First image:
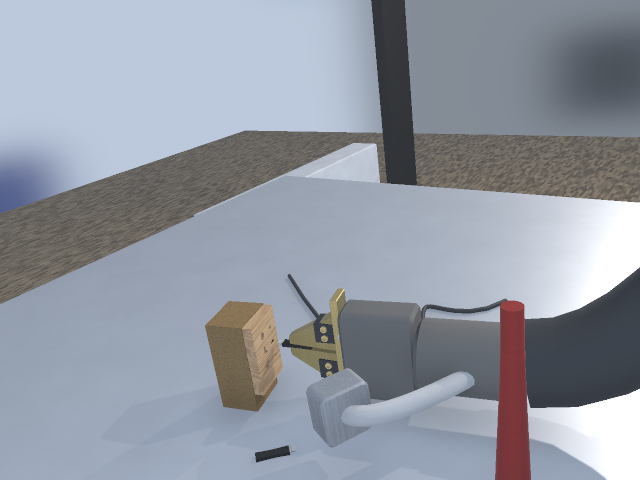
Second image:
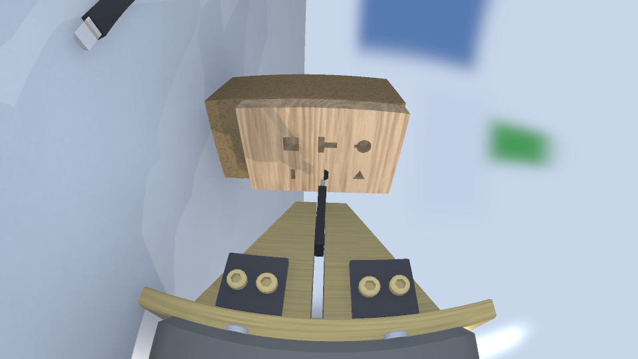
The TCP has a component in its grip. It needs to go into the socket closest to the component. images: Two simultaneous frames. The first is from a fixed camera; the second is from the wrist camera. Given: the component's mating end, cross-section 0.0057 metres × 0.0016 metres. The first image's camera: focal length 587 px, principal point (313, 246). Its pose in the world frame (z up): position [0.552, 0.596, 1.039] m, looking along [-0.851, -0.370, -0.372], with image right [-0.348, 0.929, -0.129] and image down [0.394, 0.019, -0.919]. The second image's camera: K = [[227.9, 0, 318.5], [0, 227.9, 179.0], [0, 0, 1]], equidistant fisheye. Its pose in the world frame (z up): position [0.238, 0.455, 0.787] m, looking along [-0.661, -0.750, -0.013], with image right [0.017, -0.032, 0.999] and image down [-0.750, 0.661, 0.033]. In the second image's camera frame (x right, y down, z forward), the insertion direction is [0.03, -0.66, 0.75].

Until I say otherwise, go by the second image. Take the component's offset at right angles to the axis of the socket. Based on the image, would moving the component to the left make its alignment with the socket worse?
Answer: Yes
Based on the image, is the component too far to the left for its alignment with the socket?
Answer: Yes
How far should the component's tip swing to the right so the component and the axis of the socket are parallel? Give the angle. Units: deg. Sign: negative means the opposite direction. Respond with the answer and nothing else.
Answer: -1.2
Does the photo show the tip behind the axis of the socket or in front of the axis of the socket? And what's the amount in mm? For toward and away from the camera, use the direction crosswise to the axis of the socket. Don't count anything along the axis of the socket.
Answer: Behind, 0.5 mm
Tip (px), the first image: (278, 342)
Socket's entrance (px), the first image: (272, 340)
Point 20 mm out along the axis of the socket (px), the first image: (294, 342)
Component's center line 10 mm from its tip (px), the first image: (289, 343)
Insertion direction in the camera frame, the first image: [-0.93, -0.02, 0.37]
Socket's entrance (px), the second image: (326, 175)
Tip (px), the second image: (322, 184)
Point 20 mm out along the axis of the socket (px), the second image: (325, 212)
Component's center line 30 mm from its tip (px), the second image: (318, 249)
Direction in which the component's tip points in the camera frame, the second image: [0.05, -0.66, 0.75]
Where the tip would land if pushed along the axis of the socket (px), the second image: (323, 176)
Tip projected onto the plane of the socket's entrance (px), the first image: (272, 341)
